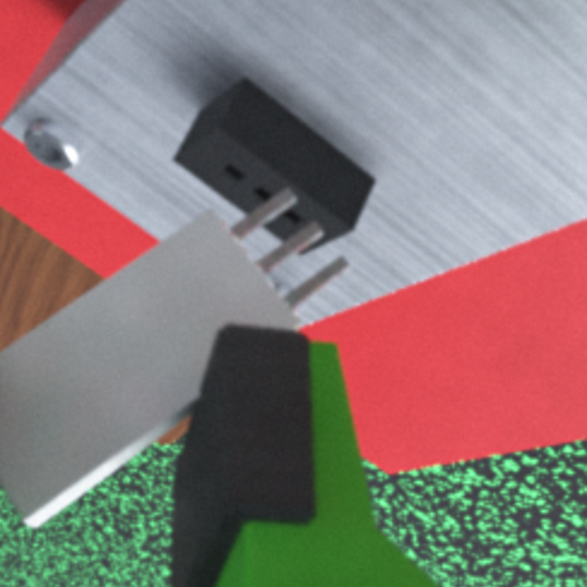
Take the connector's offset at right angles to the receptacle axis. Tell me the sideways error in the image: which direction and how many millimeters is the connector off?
Right, 5.6 mm
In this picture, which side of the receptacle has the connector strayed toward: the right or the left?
It has strayed toward the right.
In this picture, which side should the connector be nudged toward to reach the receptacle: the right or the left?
It should be nudged toward the left.
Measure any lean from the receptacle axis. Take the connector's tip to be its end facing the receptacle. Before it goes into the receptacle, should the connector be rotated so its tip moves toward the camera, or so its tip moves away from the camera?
It should be rotated so its tip moves away from the camera.
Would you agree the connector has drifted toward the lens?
Yes
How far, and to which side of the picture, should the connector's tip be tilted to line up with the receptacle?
28° to the left
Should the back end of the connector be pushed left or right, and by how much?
Right, 28°
